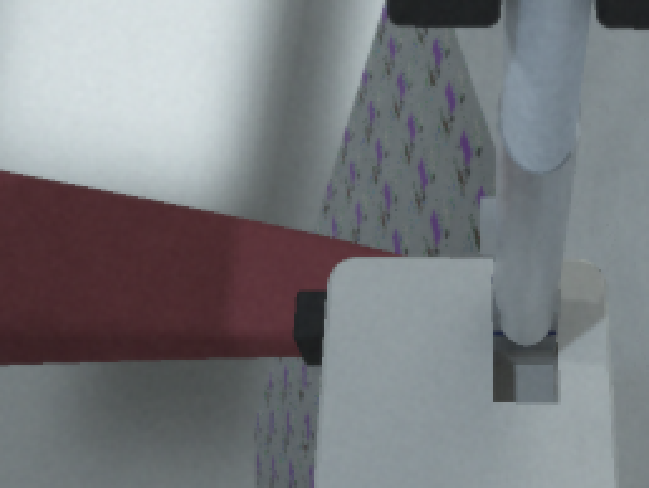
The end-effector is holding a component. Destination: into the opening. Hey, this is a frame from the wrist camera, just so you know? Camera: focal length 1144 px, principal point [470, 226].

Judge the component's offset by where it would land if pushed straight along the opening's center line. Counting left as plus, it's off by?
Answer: 1 mm
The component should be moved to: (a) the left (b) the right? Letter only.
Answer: b
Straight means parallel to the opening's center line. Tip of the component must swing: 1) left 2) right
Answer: 1
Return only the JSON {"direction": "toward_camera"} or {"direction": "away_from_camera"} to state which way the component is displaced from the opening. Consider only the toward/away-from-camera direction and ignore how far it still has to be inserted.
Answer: {"direction": "away_from_camera"}
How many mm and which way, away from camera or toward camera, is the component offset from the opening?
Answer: 5 mm away from the camera.
